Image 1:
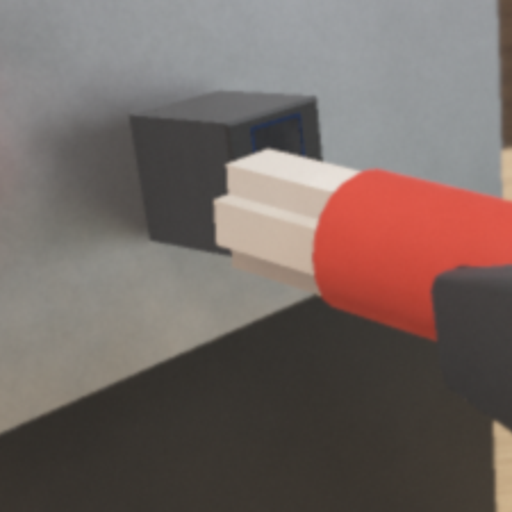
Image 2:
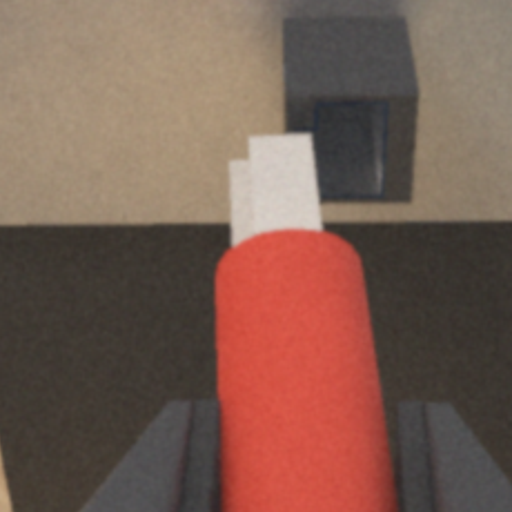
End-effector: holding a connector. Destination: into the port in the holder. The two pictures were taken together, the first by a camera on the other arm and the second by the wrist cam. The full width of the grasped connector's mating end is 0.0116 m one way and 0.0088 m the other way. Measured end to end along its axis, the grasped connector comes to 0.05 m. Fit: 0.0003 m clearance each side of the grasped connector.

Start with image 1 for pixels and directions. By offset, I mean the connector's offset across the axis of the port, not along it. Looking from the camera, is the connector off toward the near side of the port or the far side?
Near side
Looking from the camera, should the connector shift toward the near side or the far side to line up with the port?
Far side
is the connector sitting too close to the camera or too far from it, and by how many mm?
too close to the camera, 6.9 mm
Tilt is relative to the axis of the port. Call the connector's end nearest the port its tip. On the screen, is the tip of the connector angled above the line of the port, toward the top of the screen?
Yes
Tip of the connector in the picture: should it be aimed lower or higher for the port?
lower
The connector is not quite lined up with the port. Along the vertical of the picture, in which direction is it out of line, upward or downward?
Downward
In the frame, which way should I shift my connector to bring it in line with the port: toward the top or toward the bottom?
top
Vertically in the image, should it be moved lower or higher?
Higher
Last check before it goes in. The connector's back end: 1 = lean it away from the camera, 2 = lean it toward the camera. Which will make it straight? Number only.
2
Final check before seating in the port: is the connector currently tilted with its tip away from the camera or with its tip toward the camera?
It is tilted with its tip 5° toward the camera.
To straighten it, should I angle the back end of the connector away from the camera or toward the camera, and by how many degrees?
Toward the camera, 5 degrees
